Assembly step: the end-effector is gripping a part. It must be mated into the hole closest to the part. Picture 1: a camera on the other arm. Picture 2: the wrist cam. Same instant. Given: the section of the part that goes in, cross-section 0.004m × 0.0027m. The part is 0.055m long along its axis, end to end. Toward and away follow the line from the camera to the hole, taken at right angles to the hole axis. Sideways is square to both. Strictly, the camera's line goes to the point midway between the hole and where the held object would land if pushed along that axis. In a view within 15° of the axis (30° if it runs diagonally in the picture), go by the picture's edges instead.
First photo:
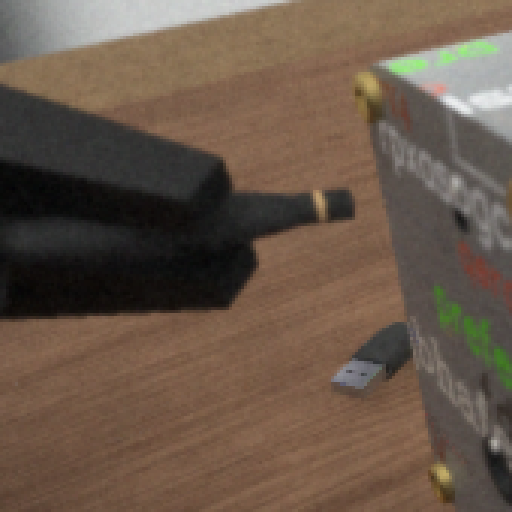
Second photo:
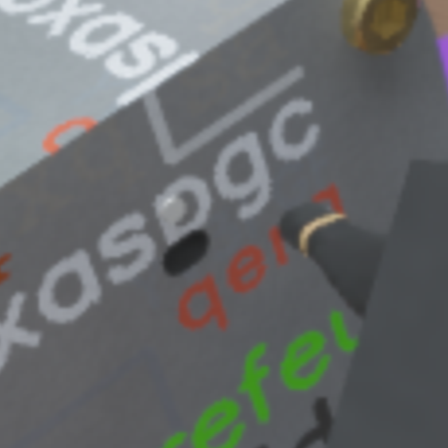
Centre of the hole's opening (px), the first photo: [461, 221]
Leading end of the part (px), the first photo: [352, 203]
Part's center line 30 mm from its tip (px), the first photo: [47, 239]
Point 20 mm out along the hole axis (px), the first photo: [299, 270]
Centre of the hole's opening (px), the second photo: [186, 252]
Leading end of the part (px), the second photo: [301, 221]
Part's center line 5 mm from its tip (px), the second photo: [337, 244]
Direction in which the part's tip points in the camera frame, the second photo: [-0.62, -0.18, 0.77]
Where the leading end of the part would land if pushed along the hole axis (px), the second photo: [193, 156]
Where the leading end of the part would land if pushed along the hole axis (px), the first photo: [463, 171]
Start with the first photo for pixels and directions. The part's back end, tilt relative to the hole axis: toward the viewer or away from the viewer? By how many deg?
Away, 2°
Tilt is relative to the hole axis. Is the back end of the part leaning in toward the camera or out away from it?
away
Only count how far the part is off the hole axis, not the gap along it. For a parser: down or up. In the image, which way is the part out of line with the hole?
up
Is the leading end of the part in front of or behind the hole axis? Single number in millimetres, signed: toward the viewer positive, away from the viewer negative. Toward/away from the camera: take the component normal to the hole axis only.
5.8
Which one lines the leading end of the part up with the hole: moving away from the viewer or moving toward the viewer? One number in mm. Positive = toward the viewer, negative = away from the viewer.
-5.8
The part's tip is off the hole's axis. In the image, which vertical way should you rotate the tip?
Up
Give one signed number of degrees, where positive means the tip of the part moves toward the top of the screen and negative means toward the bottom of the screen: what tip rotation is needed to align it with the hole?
9
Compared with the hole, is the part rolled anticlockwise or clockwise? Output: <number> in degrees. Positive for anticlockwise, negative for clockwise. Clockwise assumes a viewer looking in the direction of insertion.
-14
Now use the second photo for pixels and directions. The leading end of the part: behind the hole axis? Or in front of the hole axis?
In front
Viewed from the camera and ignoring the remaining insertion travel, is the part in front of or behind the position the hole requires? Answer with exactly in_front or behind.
in_front
